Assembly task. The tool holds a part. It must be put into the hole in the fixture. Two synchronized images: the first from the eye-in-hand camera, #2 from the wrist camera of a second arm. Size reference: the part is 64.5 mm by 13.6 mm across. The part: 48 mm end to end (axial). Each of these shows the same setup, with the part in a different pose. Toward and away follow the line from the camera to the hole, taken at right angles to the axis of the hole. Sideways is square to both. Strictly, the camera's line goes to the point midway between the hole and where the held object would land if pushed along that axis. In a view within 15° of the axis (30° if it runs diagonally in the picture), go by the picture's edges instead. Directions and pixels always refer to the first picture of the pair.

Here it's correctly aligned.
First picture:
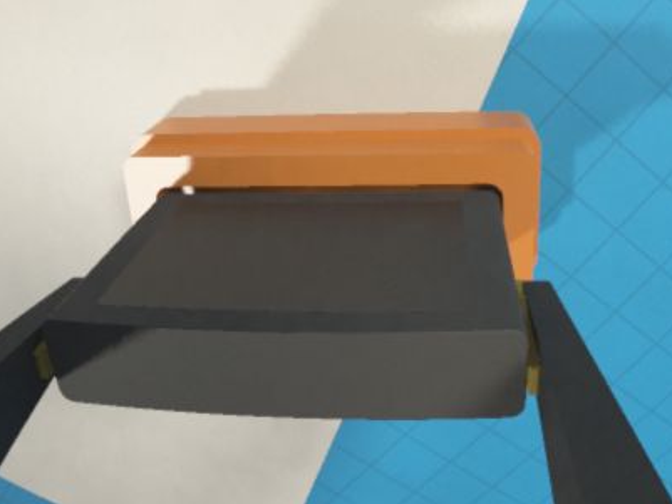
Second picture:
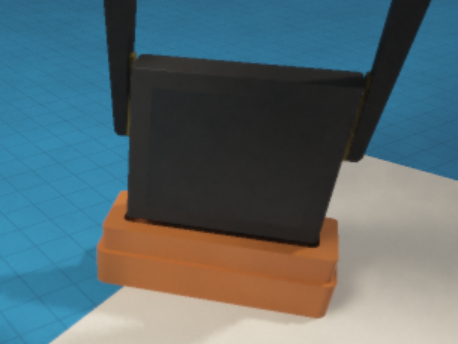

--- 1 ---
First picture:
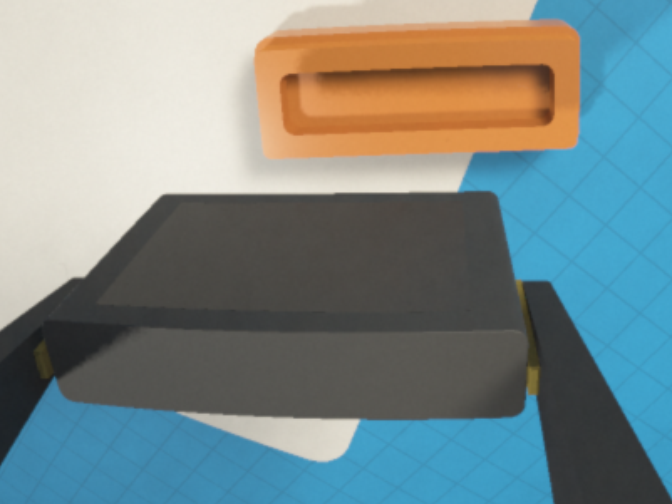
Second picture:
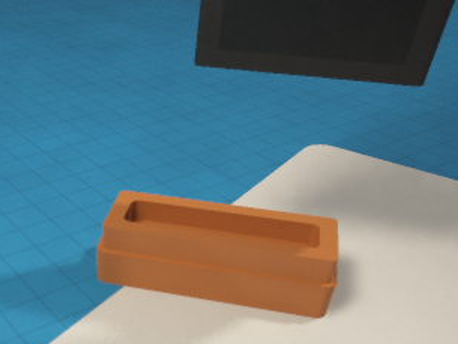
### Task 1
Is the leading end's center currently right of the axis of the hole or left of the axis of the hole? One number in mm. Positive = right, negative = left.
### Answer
-12

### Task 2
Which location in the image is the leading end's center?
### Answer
[323, 227]

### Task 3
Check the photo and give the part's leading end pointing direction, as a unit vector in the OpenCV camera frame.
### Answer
[-0.02, -0.29, 0.96]
